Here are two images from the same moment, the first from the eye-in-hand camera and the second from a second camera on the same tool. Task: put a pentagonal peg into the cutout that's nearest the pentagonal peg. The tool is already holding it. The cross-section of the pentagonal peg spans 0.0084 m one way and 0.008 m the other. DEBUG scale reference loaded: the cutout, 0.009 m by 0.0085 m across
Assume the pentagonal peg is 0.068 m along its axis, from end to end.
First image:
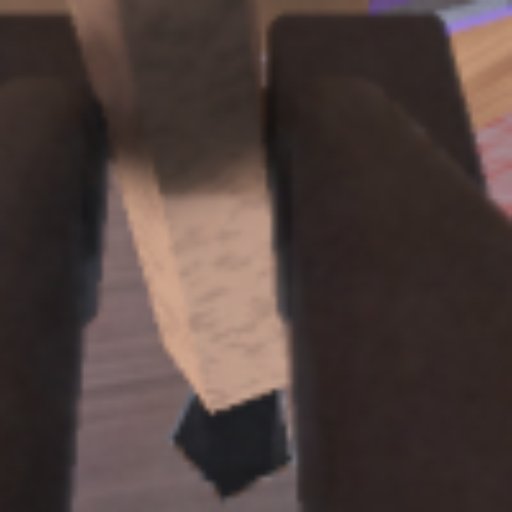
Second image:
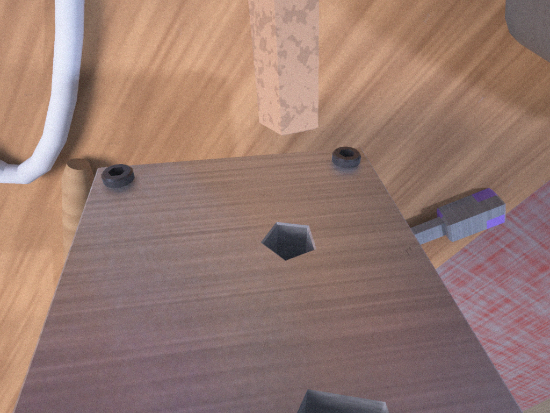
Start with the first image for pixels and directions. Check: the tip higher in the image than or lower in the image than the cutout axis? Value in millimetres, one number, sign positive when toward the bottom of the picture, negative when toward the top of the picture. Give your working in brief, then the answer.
Tip at [231, 343], cutout at [234, 428]
Gap along the axis ≈ 22.4 mm
Pushed straight in, it lands at [229, 420]
Its miss has a component of 8.4 px toward the top of the picture
Scale that way ≈ 14.62 px/mm
Offset = 8.4 / 14.62 = 0.6 mm
So: -0.6

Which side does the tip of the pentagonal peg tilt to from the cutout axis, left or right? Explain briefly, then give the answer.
Tip at [231, 343]
30 mm back along its center line: [200, 171]
If it were straight, that would be at [236, 196]
The difference has a component of 36.0 px left
At about 19.22 px/mm, that's 36.0 / 19.22 = 1.9 mm
Its rear end leans asin(1.9 / 30) = 4° that way, so its tip points right
So: right

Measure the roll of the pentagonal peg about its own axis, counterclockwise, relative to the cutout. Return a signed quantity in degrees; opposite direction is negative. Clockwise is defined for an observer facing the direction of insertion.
-8

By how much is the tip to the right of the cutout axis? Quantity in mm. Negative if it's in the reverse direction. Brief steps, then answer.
Tip at [231, 343], cutout at [234, 428]
Gap along the axis ≈ 22.4 mm
Pushed straight in, it lands at [229, 420]
Its miss has a component of 5.3 px left
Scale that way ≈ 13.43 px/mm
Offset = 5.3 / 13.43 = 0.4 mm
So: -0.4

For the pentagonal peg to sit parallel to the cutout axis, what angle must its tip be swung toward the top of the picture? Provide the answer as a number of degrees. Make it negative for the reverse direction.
+2

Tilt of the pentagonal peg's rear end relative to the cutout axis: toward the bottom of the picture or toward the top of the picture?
up
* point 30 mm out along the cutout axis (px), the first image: [239, 321]
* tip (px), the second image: [290, 122]
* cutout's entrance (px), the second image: [289, 239]
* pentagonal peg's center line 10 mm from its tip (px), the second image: [288, 48]
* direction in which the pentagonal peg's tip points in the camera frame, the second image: [0.06, 0.79, 0.60]
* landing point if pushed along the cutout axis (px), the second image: [287, 237]
